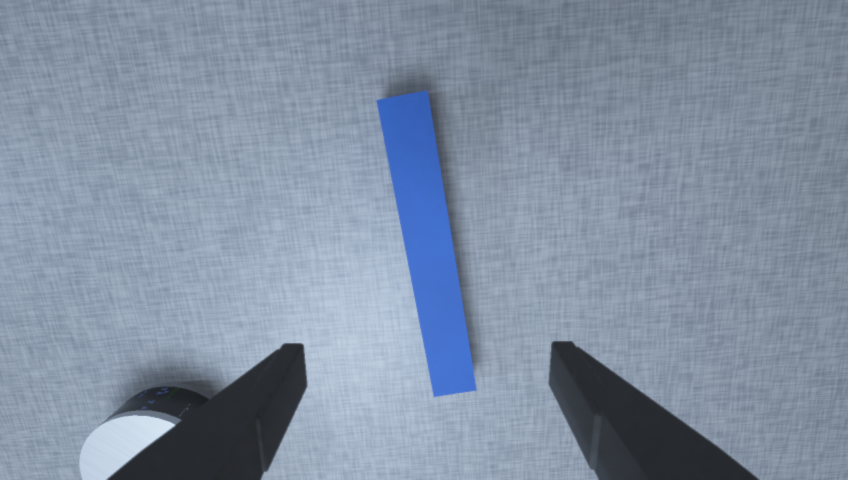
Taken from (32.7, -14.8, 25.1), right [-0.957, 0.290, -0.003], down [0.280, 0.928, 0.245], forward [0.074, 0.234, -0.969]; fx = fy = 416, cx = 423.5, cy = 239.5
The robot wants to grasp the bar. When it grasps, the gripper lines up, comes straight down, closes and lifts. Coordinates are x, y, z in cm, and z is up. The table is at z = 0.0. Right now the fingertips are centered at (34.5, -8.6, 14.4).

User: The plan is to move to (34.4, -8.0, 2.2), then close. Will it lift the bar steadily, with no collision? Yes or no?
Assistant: No

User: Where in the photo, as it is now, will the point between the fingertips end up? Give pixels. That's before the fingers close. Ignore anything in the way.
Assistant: (431, 260)

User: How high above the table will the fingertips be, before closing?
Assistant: 2.2 cm
